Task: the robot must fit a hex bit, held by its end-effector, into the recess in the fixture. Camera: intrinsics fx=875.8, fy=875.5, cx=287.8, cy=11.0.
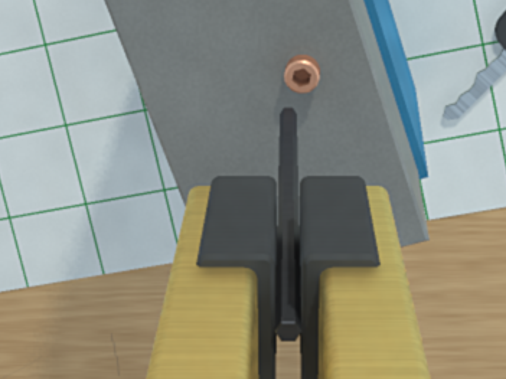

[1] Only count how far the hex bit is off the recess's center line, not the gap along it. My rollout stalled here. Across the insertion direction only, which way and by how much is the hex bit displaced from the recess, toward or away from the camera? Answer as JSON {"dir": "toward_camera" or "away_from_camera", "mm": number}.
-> {"dir": "away_from_camera", "mm": 5.8}

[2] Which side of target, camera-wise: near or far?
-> Far.

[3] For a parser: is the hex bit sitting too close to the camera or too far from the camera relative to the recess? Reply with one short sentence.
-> It is too far from the camera.

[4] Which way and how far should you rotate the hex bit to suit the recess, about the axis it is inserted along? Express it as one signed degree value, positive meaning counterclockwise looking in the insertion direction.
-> +18°

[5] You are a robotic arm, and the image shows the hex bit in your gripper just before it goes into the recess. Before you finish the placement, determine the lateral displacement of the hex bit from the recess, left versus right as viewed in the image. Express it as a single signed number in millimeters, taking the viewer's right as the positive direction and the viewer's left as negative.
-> -1.4 mm

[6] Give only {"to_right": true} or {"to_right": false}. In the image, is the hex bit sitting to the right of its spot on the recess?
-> {"to_right": false}

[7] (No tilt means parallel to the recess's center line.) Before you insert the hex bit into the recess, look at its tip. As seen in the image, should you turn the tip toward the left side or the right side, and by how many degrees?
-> The right side, 4 degrees

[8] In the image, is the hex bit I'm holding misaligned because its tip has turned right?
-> No
